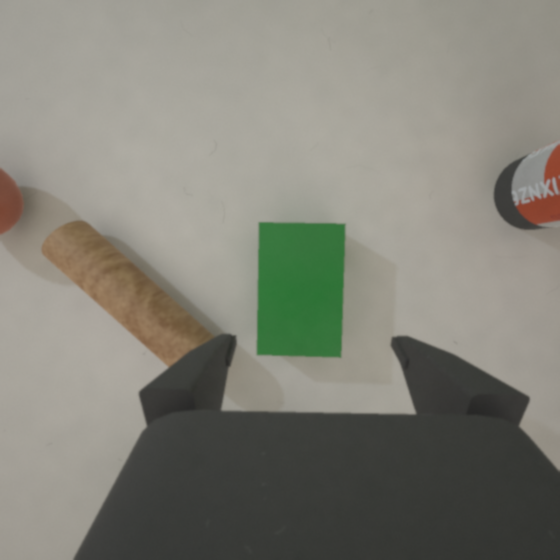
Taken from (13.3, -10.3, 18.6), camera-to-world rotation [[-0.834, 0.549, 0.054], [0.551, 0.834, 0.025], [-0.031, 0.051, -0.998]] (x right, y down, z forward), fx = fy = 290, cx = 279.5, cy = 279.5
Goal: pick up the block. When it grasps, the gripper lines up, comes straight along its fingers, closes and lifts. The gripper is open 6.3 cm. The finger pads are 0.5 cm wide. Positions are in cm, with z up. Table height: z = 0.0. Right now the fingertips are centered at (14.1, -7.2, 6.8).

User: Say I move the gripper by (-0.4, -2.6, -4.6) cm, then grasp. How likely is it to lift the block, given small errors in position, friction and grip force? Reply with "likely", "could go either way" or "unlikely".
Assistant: could go either way

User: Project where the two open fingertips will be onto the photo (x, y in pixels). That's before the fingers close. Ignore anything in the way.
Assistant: (232, 276) and (343, 276)

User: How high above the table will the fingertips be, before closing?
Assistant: 2.2 cm

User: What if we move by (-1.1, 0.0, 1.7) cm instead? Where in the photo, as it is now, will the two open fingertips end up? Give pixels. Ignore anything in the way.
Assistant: (253, 335) and (434, 337)

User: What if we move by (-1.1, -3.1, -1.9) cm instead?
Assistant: (226, 262) and (361, 262)

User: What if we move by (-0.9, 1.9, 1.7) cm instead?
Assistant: (278, 383) and (459, 386)

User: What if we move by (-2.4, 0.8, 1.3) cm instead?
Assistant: (296, 329) and (471, 331)
